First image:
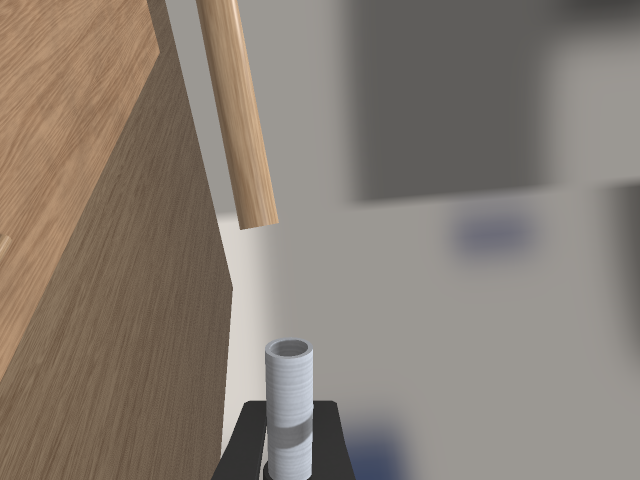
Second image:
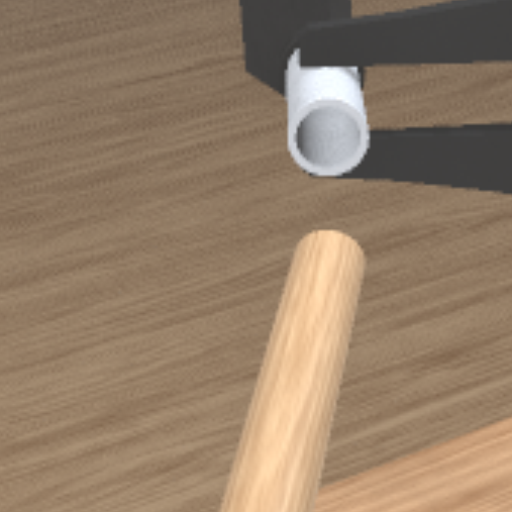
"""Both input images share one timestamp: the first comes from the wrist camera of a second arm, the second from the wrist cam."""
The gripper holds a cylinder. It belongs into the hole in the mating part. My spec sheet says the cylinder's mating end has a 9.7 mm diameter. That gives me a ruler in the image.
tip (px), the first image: [259, 226]
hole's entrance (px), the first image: [288, 347]
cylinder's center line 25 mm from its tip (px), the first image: [240, 125]
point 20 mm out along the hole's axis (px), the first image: [287, 274]
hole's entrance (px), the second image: [328, 137]
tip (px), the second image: [329, 260]
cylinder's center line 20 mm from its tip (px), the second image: [307, 349]
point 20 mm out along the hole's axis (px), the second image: [332, 182]
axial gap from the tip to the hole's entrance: 32.1 mm
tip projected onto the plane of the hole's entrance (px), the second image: [323, 179]
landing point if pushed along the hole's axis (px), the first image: [263, 346]
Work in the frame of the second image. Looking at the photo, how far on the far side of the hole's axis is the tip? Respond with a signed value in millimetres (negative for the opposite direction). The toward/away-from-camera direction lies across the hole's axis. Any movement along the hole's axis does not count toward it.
6.8
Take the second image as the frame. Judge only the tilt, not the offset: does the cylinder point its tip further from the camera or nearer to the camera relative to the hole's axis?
nearer
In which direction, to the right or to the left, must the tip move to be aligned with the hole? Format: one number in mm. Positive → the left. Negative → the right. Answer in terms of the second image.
-1.4
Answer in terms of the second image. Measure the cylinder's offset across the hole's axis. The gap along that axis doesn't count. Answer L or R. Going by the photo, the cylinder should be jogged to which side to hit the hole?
R
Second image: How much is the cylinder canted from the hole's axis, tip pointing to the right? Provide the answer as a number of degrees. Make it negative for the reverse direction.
10
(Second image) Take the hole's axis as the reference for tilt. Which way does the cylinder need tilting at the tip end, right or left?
Left
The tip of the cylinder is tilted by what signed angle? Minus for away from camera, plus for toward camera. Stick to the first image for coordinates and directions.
+11°
